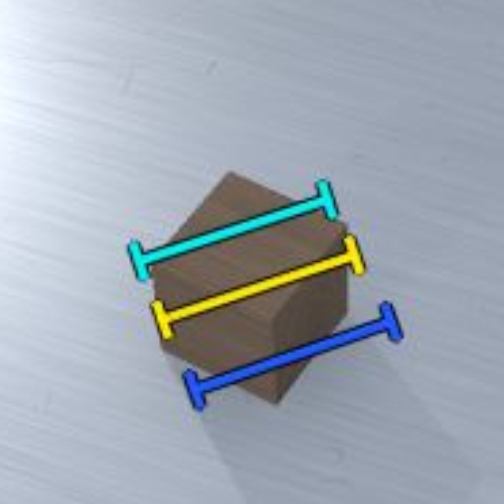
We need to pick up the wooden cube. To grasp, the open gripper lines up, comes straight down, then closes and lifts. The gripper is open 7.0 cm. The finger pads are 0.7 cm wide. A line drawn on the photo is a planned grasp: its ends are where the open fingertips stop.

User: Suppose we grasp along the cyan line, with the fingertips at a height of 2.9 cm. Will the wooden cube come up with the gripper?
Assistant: No.
